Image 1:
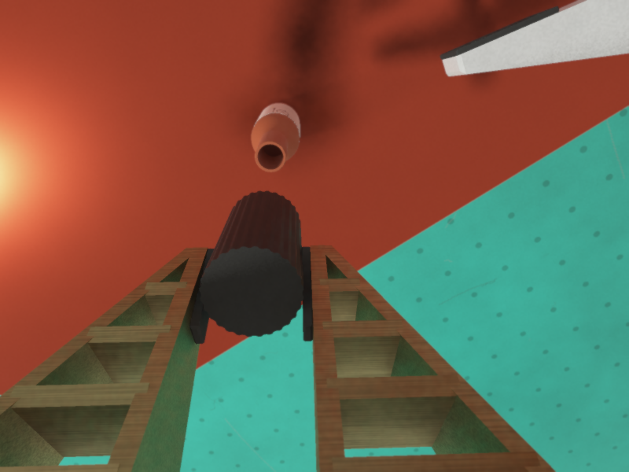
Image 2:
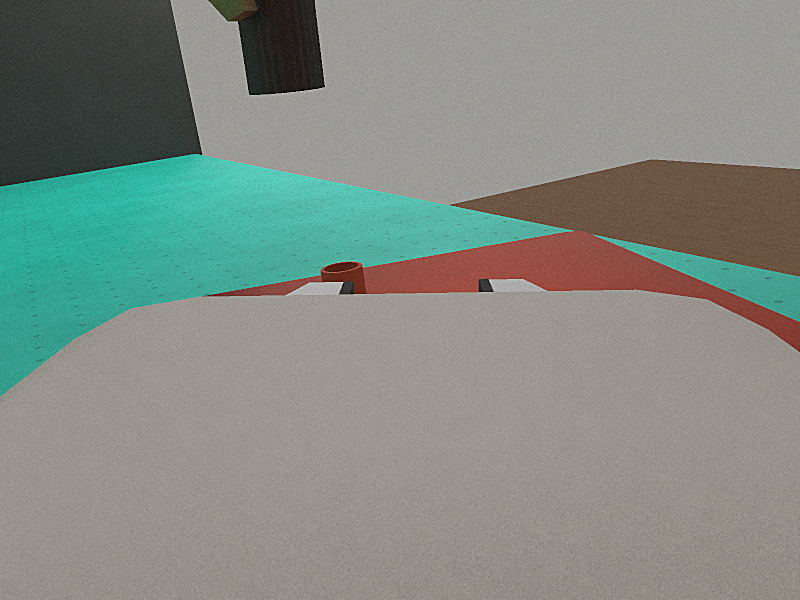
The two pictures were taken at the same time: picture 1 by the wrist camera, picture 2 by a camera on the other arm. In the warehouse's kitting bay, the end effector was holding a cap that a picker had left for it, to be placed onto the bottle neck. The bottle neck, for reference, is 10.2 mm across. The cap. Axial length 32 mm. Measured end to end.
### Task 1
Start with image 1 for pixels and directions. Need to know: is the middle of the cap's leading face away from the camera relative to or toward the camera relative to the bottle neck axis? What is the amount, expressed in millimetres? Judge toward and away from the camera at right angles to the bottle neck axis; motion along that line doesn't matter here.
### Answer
Away, 5.5 mm
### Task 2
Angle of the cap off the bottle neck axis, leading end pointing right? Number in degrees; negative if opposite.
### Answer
0
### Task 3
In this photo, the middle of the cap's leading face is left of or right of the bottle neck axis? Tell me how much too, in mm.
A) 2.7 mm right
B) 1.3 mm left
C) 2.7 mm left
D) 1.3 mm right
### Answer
A
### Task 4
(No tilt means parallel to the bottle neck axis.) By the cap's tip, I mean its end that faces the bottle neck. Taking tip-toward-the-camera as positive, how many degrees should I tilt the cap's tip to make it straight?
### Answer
3 degrees
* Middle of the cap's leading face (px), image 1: (264, 225)
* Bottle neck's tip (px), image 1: (270, 157)
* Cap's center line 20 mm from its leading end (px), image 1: (257, 262)
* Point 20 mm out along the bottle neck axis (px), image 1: (265, 174)
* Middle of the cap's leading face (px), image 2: (287, 90)
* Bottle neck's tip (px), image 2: (341, 267)
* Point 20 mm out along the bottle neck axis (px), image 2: (328, 184)
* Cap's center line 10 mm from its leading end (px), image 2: (280, 43)
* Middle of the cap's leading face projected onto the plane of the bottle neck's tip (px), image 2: (317, 268)
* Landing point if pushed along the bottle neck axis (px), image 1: (274, 175)
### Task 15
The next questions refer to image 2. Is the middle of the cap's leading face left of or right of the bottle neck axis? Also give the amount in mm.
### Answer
Left, 5.8 mm
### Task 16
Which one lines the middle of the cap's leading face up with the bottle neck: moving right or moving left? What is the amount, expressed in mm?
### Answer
Right, 5.8 mm
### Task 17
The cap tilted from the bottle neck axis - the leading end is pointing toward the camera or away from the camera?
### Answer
Away
